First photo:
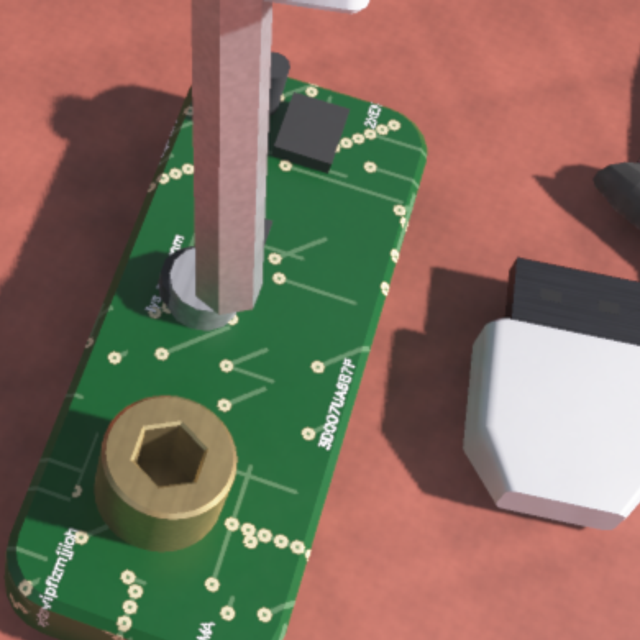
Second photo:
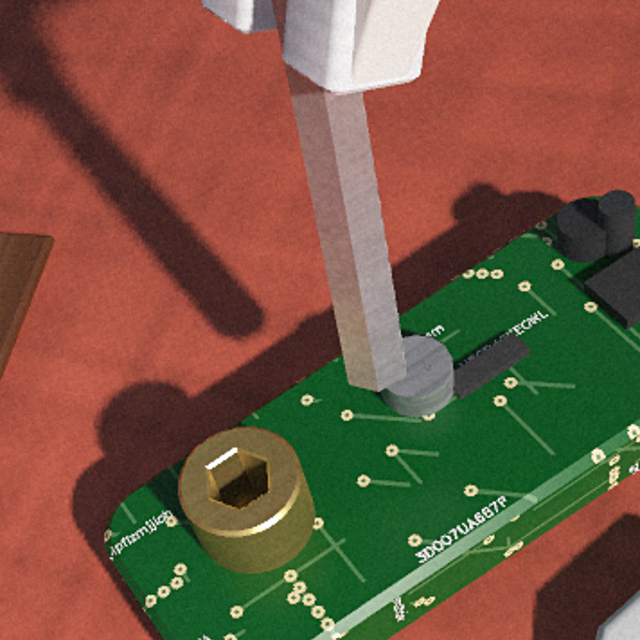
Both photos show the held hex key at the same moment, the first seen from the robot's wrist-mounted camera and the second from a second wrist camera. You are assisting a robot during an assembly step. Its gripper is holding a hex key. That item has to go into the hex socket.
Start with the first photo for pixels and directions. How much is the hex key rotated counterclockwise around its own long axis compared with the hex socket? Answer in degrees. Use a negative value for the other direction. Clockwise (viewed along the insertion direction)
-1

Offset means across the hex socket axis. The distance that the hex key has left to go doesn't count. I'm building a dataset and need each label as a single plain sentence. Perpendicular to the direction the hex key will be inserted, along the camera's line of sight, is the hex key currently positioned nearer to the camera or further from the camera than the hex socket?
It is positioned further from the camera.

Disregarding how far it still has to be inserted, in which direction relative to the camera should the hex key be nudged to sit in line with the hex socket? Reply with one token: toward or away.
toward

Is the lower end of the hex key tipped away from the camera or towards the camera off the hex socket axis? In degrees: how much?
Towards, 8°

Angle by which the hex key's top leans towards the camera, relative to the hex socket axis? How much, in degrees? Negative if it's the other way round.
-8

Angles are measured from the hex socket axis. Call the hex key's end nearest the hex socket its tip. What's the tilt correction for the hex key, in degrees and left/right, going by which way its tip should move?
11° left

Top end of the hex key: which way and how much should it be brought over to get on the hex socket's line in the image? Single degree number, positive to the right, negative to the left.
11°

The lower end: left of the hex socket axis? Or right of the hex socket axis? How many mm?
Right, 0.8 mm

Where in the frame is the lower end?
(228, 293)

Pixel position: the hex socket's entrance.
(169, 454)

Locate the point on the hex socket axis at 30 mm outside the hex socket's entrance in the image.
(221, 284)

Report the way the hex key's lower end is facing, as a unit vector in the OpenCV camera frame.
[0.11, 0.61, 0.79]

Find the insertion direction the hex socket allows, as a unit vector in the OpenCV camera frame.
[-0.03, 0.45, 0.89]

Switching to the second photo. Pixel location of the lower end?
(377, 372)

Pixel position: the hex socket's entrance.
(238, 478)

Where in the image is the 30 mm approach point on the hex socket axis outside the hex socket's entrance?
(161, 297)

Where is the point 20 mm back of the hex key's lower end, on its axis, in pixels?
(347, 206)

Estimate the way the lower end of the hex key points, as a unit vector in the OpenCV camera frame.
[0.27, 0.70, 0.66]

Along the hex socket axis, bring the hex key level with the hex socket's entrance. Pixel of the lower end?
(380, 385)

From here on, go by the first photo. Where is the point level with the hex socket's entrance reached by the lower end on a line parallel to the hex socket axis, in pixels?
(224, 306)
